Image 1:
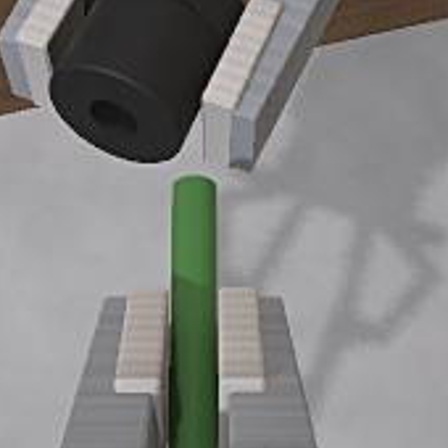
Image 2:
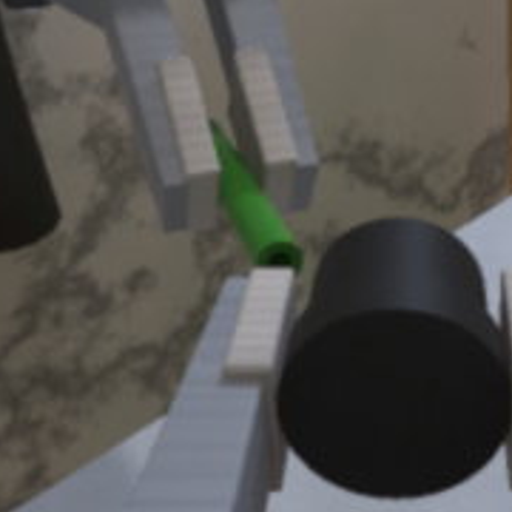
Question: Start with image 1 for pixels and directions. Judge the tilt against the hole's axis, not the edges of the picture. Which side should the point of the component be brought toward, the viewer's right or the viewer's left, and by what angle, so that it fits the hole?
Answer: The viewer's right, 21°
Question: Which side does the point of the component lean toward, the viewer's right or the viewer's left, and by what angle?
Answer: The viewer's left, 21°
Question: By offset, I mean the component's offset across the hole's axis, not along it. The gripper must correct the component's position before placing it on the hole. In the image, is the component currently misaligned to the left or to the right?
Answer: To the right
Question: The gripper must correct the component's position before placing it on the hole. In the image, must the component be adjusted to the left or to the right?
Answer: To the left
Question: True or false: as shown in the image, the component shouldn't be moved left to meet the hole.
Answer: False
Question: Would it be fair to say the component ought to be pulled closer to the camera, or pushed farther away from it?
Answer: pushed
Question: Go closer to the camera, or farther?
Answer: Farther.
